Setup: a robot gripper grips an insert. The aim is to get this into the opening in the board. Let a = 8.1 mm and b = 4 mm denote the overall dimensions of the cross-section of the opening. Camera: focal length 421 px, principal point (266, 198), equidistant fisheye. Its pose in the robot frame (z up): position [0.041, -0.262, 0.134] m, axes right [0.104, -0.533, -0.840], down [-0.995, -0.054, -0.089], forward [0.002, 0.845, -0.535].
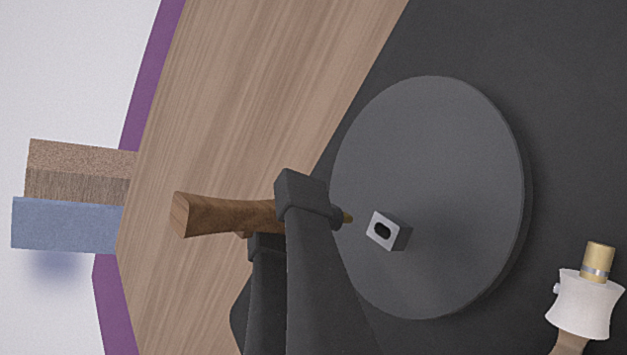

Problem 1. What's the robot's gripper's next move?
Swing the insert's rear end 3 degrees toward the top of the picture, pivoting on its tip. Roll it 3 degrees clockwise, as seen from its rear end. Shift the insert 4 mm toward the bottom of the picture and 9 mm nearer to the camera. Then guide it straight in.

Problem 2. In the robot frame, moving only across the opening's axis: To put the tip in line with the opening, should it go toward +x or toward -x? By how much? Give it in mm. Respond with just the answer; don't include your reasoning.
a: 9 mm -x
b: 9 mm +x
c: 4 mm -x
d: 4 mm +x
c

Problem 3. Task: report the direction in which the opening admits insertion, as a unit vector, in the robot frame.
[0.00, 0.00, -1.00]

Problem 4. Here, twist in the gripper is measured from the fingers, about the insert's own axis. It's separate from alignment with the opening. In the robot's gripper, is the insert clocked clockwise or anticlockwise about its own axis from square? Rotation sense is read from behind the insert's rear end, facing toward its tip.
Anticlockwise

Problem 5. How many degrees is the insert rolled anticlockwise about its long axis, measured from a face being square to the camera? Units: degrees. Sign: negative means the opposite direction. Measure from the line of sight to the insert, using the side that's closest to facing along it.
-22

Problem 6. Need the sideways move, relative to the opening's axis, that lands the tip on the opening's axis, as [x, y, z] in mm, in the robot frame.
[-3.6, -9.2, 0.0]
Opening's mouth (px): (382, 230)
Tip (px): (346, 217)
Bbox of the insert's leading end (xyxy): [340, 211, 353, 223]
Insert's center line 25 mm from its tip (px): (292, 216)
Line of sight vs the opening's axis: 42 degrees
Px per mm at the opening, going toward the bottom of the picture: 2.8
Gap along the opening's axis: 10 mm
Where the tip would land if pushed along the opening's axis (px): (365, 218)
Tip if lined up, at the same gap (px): (363, 229)
